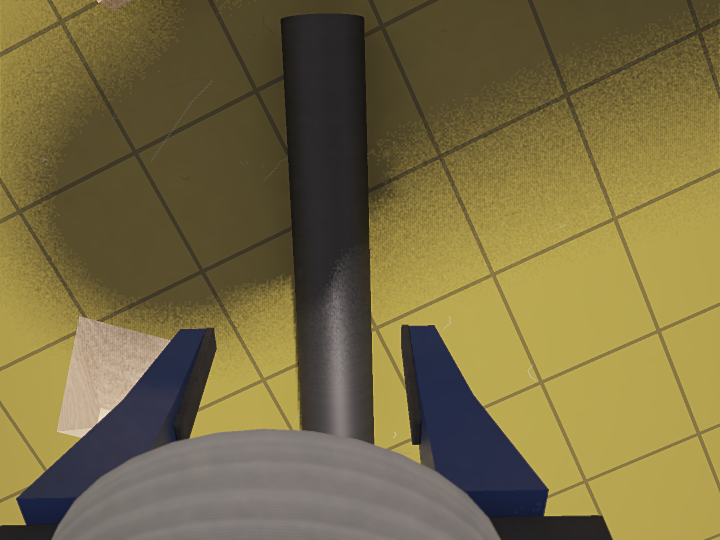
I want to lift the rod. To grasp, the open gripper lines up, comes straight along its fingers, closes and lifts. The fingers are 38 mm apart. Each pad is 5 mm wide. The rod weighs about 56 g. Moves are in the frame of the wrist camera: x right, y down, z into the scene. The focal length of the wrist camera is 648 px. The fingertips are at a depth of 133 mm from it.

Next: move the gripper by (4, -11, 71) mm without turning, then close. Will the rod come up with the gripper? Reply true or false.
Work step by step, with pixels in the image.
Open fingertips: (280, 279) and (400, 277)
Their height above the table: 12 mm
Way in: clear.
The fingers overlap it by 13 mm from their tips.
Width at the pads: 23 mm
Once gripped, the pads press on it about 5° from head-on.
Weight: about 56 g
Center of mass: (331, 254)
The pads can hold that.
Answer: true

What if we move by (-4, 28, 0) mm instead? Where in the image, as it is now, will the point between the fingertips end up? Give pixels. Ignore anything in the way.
(289, 473)

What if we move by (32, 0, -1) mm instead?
(463, 336)

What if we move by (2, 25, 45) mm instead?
(328, 411)

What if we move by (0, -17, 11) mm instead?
(312, 254)
